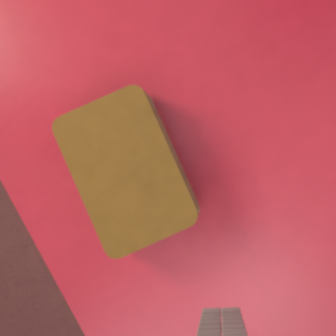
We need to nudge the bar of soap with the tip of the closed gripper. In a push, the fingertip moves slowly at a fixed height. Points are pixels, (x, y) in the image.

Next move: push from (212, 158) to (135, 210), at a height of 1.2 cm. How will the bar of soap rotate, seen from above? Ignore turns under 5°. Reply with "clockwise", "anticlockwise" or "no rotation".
clockwise
